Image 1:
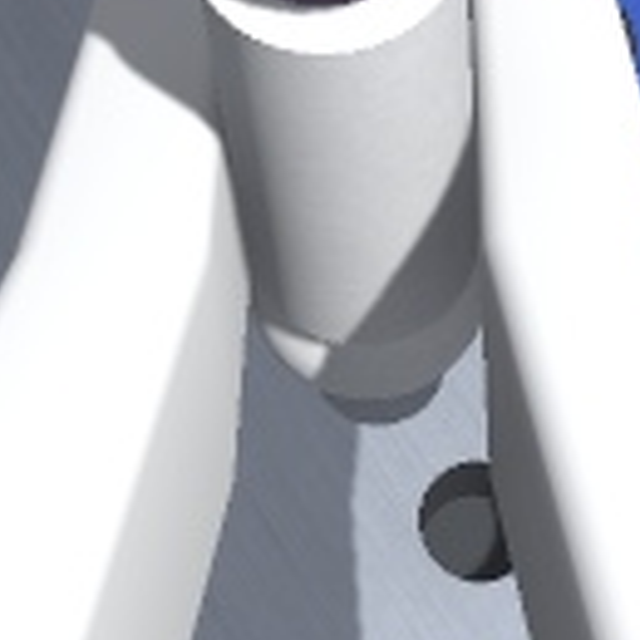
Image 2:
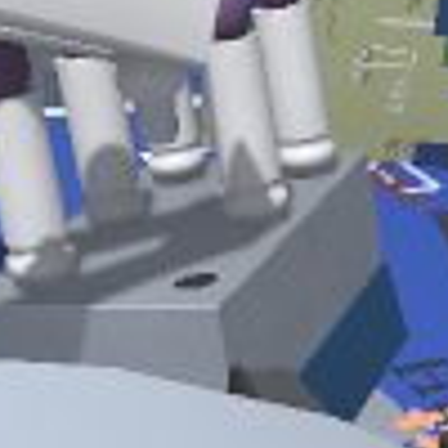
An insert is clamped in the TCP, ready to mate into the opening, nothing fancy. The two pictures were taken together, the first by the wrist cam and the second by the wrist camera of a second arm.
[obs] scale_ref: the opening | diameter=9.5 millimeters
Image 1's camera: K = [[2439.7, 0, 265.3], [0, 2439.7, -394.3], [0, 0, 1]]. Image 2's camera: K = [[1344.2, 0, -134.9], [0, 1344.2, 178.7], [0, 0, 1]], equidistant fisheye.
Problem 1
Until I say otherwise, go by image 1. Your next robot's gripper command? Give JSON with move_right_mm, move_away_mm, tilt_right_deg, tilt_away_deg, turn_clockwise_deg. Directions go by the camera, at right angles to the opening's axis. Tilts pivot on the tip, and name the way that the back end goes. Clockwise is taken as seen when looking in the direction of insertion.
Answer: {"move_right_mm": 7.3, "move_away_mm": -1.0, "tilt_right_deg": 2, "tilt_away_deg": -6, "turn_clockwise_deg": 0}
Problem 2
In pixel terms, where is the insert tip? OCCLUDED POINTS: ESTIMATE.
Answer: [380, 376]
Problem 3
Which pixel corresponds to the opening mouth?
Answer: [478, 520]
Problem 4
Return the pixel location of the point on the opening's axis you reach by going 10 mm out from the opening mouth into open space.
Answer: [480, 481]
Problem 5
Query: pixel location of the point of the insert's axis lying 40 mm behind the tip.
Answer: [343, 70]
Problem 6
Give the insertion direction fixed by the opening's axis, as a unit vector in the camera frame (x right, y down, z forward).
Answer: [0.05, 0.60, 0.80]
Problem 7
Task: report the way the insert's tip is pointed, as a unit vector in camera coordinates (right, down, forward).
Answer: [0.09, 0.68, 0.73]
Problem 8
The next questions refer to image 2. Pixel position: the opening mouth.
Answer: [196, 281]
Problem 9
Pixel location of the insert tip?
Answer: [159, 143]
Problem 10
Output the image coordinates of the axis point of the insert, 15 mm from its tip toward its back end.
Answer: [151, 73]
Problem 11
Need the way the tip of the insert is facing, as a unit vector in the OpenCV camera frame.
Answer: [0.15, 0.98, 0.15]
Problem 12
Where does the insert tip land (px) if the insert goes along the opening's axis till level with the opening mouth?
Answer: [183, 273]
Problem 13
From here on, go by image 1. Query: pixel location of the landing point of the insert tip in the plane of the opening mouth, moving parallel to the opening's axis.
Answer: [387, 505]
